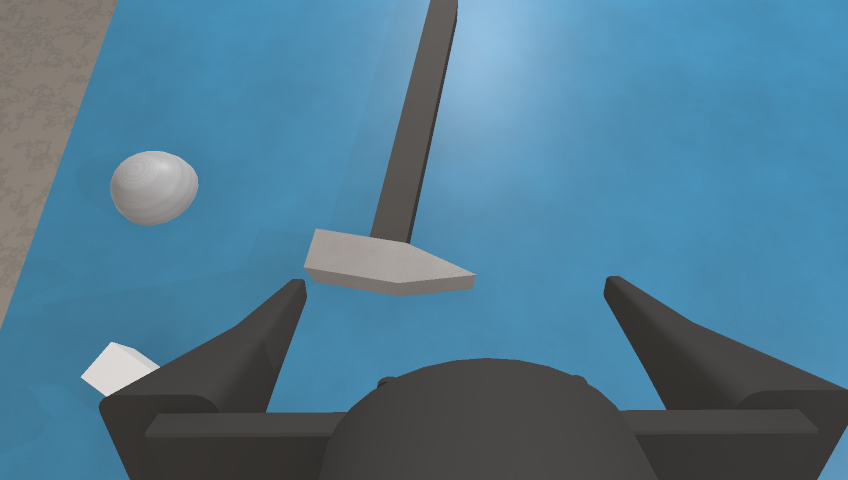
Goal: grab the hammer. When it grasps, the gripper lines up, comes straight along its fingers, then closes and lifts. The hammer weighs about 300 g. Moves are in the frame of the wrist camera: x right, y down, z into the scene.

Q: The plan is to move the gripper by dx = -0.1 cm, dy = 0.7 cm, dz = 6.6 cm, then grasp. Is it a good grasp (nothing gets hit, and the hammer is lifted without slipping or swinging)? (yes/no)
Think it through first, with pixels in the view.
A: Open fingertips: [339, 286] and [549, 285]
Their height above the table: 1.4 cm
Way in: clear.
The fingers overlap it by 0.5 cm from their tips.
They only catch its edge, so the first finger pushes it aside.
Answer: no

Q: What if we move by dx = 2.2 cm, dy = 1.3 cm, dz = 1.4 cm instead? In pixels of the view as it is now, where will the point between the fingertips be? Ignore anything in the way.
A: [507, 316]

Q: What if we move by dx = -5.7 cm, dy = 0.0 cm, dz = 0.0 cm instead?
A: [295, 287]
